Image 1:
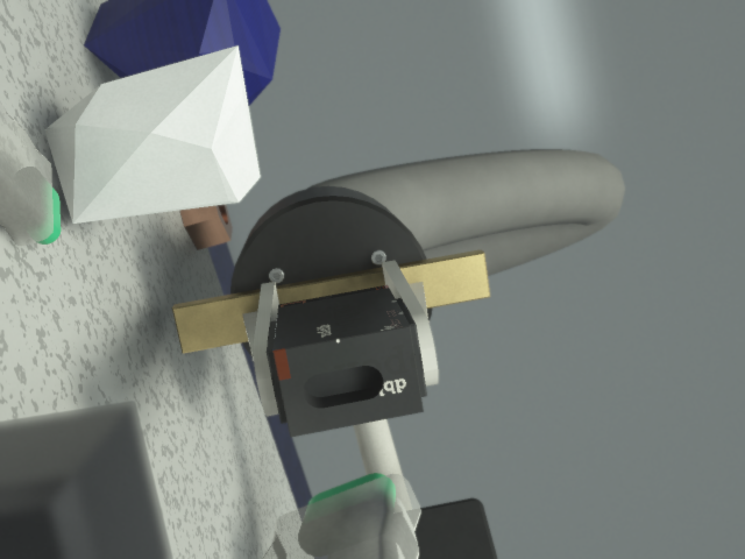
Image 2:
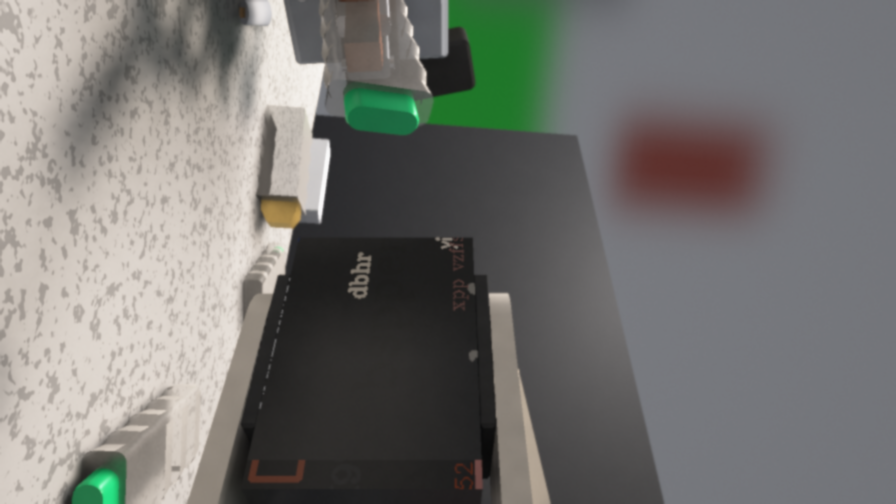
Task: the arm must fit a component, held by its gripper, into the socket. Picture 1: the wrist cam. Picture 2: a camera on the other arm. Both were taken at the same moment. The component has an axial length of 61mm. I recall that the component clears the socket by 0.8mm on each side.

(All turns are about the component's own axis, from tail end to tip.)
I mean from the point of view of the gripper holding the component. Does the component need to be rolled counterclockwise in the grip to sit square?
no
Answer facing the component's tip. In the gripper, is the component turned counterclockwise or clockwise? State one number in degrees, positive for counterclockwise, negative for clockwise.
-15
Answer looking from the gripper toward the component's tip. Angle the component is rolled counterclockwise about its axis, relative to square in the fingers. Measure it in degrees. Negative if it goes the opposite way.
15
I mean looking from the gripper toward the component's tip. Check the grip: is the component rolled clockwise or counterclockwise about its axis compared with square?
counterclockwise
